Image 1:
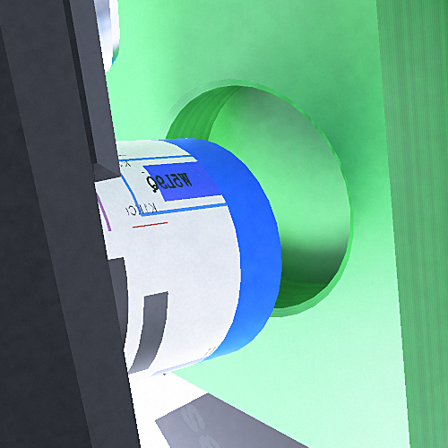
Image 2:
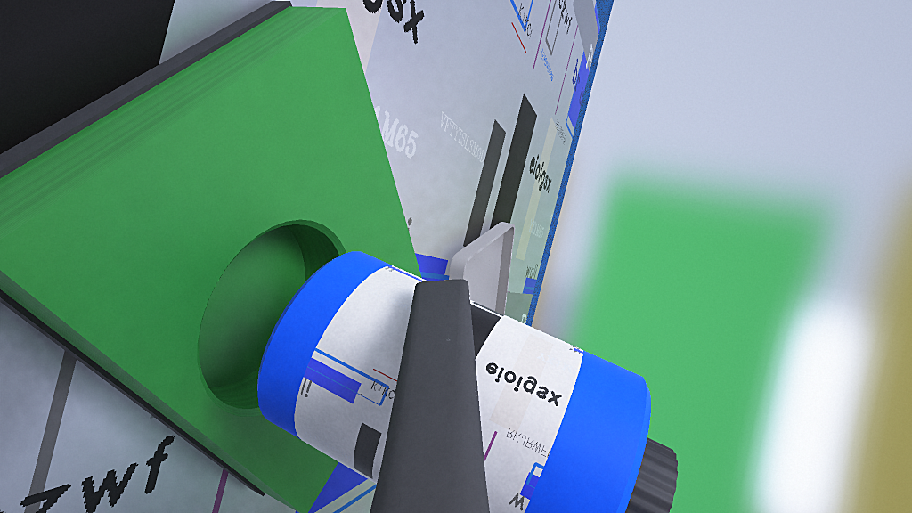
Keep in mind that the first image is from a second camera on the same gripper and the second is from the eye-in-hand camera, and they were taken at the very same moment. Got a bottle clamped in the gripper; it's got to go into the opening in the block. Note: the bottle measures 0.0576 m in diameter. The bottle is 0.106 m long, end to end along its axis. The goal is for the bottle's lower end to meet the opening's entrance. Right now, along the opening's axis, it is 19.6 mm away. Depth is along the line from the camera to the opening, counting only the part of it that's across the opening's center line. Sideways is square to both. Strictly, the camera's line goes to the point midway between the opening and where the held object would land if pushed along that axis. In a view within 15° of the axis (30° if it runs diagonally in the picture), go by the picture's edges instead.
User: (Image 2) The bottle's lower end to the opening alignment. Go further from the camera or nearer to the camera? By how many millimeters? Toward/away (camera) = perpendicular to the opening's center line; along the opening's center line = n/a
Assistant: 7.0 mm further
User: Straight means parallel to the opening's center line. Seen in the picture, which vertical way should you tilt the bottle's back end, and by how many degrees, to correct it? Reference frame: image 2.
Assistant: Up, 6°
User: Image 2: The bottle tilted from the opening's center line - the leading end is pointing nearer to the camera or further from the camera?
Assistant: Nearer
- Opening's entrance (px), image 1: [230, 204]
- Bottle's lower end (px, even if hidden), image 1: [191, 247]
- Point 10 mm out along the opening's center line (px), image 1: [204, 215]
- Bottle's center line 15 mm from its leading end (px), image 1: [145, 255]
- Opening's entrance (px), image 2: [288, 317]
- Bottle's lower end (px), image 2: [320, 333]
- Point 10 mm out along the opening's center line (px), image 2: [311, 326]
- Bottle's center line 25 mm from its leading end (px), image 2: [388, 367]
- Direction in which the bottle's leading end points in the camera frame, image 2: [-0.89, -0.38, 0.25]
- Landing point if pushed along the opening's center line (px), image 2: [274, 316]
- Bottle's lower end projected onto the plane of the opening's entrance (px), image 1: [244, 225]
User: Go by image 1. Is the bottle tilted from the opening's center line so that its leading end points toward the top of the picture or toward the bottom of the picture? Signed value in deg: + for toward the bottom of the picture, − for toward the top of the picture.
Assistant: 10
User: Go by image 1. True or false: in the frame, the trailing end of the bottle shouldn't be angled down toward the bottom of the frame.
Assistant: False
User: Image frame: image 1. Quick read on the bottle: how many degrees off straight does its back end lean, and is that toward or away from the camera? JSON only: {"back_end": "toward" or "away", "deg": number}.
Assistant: {"back_end": "toward", "deg": 5}
